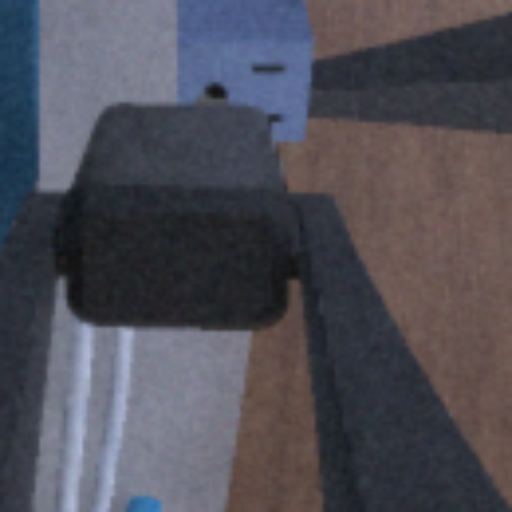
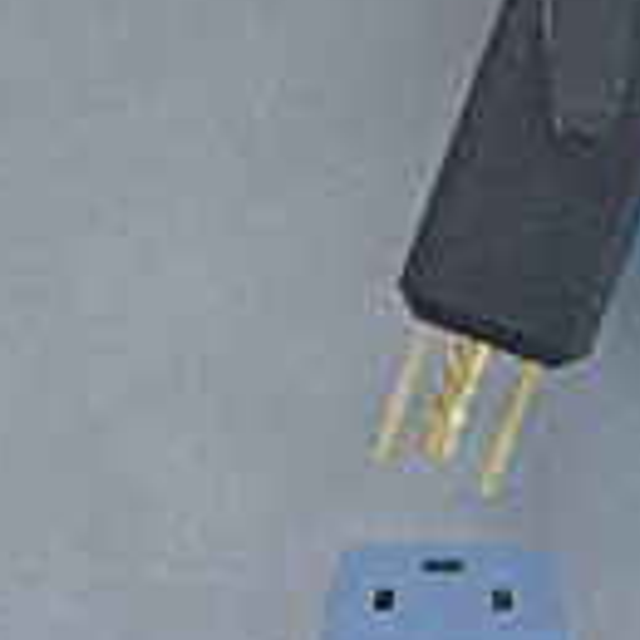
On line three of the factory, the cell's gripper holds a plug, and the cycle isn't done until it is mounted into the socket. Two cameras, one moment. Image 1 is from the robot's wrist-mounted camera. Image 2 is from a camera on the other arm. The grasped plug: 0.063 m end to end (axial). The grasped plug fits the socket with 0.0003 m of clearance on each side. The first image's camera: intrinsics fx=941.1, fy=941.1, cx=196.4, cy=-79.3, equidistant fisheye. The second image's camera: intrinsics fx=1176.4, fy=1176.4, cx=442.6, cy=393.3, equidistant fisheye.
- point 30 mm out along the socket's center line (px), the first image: (251, 188)
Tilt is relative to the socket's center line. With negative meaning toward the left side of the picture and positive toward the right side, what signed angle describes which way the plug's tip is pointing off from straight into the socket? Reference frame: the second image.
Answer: -20°
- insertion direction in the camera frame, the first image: [-0.01, -0.42, 0.91]
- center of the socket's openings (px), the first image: (243, 94)
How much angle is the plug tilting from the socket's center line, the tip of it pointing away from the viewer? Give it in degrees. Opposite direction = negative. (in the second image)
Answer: -1
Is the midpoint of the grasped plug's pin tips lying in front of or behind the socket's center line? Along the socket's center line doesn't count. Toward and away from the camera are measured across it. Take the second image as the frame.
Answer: behind
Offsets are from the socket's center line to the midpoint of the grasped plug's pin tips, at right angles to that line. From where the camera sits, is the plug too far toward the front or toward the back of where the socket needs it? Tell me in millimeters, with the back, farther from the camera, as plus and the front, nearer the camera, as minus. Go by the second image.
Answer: +12 mm
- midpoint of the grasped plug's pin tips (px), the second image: (430, 464)
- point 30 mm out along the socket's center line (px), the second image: (443, 317)
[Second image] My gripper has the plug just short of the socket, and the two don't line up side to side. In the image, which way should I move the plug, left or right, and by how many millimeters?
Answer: Right, 1 mm
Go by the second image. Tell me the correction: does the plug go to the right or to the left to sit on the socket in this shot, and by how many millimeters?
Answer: To the right, 1 millimeter
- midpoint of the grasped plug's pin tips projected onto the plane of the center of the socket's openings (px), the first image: (185, 99)
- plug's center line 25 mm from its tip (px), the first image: (182, 173)
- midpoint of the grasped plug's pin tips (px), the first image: (185, 130)
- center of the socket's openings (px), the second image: (443, 583)
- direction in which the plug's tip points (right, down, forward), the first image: [0.01, -0.08, 1.00]
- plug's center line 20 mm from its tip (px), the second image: (489, 309)
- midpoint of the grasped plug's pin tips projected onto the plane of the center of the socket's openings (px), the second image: (430, 549)
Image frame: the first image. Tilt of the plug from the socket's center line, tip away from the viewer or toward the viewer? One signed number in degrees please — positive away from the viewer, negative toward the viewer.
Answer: 20
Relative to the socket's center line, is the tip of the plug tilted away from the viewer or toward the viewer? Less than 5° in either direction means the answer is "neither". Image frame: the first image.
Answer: away
